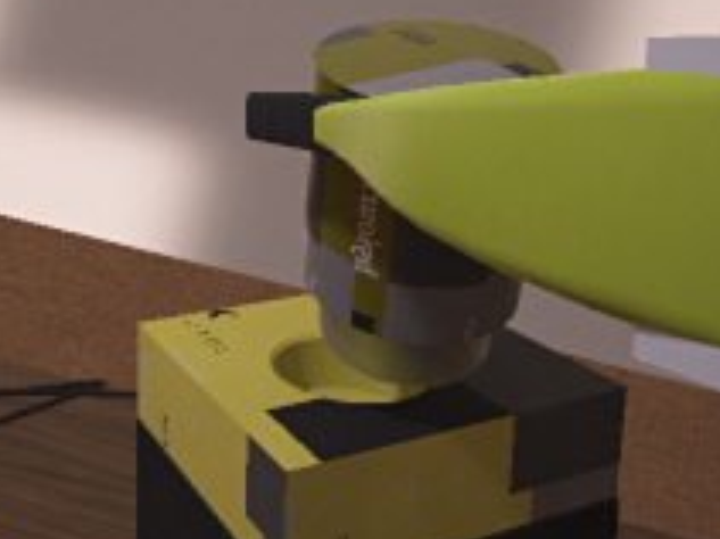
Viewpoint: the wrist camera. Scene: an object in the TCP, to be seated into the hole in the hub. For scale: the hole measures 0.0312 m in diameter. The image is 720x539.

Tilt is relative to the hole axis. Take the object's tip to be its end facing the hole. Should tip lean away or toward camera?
toward
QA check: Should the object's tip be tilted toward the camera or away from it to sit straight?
The tip should be tilted 15.7° toward the camera.
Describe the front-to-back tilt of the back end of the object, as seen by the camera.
Leaning toward the camera
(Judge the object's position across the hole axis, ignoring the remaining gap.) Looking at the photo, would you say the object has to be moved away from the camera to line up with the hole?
Yes
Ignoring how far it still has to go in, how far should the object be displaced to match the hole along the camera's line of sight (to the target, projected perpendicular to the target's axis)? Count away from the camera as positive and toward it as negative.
+12 mm
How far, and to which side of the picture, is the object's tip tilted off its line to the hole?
2.5° to the left
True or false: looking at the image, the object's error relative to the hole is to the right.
True
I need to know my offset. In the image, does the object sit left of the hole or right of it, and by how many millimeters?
Right of it, 10 mm
